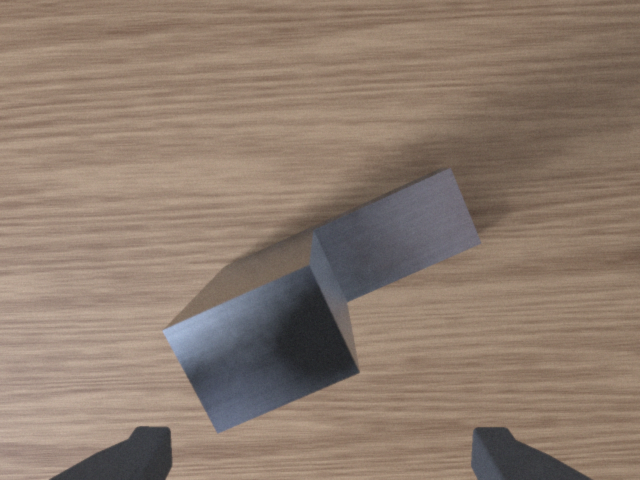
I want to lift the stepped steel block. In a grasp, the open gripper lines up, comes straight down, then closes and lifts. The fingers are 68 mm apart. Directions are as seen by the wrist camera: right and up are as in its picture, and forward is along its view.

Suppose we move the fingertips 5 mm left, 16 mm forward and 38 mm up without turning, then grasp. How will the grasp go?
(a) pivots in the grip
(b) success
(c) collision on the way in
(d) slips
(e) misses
b

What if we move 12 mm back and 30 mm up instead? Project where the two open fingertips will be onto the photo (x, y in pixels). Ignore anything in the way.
[152, 322] and [491, 323]

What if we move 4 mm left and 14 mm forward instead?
[175, 421] and [438, 422]
